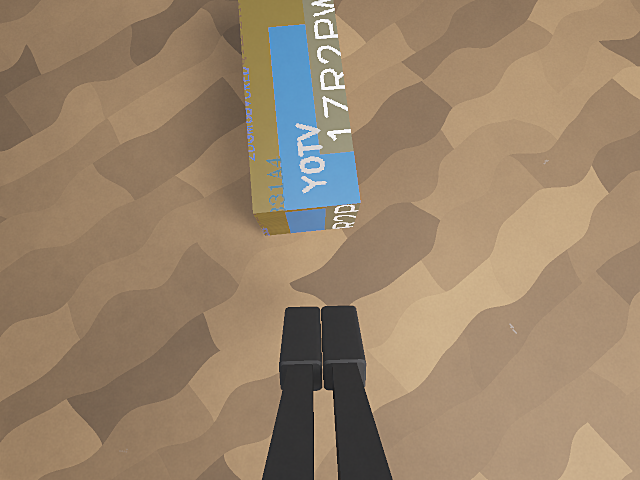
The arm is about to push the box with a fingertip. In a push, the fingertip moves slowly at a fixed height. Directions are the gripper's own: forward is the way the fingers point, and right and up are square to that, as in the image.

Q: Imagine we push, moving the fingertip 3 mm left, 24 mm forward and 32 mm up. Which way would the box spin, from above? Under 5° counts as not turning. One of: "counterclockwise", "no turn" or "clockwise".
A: no turn

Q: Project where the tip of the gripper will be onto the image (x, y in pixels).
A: (306, 187)

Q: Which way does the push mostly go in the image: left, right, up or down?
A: up

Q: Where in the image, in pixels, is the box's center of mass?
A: (297, 116)

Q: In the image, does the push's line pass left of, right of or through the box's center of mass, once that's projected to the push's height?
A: Through it

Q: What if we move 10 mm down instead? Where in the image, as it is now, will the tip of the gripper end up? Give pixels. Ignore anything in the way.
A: (321, 346)

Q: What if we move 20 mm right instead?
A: (389, 317)

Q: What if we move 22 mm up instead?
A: (319, 249)
